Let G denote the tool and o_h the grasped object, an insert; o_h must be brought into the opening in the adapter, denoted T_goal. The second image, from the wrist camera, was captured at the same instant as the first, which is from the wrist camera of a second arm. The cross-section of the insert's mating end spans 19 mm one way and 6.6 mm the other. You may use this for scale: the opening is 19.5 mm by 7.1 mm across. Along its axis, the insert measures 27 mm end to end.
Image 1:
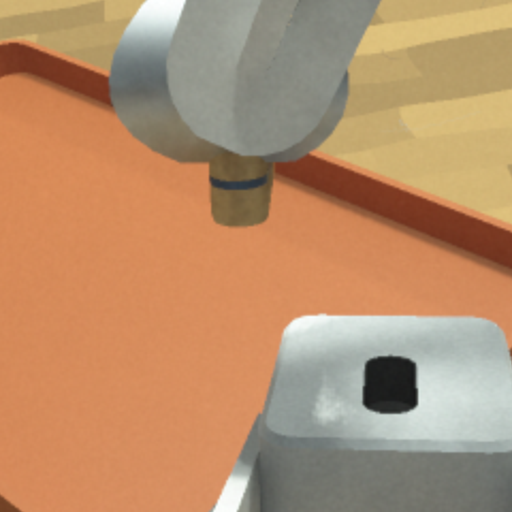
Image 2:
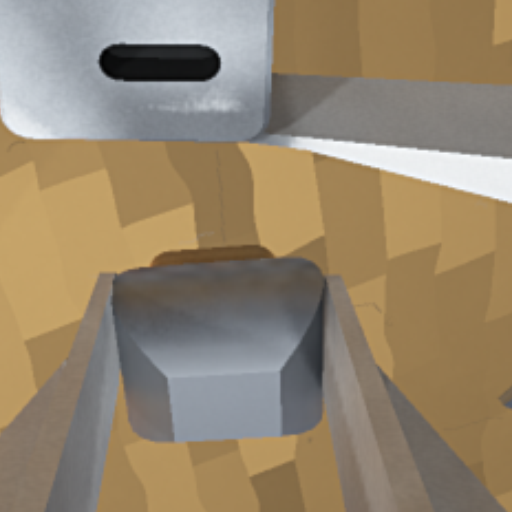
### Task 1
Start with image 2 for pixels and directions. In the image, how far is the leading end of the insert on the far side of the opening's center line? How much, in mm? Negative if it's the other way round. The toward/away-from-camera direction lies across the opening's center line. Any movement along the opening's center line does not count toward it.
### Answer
16.8

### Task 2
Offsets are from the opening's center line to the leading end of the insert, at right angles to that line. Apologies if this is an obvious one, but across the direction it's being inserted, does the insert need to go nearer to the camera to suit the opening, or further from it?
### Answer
nearer

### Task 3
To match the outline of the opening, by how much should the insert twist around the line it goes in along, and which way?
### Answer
Clockwise, 3°.

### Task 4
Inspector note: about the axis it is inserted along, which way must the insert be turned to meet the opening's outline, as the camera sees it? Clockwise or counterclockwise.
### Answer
clockwise

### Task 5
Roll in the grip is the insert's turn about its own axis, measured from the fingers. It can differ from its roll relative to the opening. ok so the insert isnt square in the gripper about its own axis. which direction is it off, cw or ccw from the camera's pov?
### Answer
ccw

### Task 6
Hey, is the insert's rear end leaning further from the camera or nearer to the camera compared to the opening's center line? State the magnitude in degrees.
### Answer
Nearer, 1 degree

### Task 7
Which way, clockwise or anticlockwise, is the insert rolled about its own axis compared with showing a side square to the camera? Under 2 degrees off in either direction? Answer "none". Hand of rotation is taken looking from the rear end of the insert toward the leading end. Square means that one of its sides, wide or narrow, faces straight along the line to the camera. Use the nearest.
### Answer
none

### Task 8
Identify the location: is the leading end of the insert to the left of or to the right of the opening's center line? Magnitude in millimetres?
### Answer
Right, 10.3 mm

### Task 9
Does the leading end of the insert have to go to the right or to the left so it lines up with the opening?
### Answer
Left

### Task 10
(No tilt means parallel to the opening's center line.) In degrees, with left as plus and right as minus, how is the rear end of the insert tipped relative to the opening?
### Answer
-5°
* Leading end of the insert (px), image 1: [244, 200]
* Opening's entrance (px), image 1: [390, 383]
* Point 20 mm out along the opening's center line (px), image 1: [391, 238]
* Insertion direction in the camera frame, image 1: [0.02, 0.95, 0.31]
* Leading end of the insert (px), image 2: [212, 263]
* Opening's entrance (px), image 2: [159, 62]
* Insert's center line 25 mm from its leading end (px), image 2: [224, 394]
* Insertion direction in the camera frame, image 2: [0.12, -0.59, 0.80]
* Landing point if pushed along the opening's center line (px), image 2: [216, 151]
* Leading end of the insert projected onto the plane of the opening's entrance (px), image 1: [251, 409]
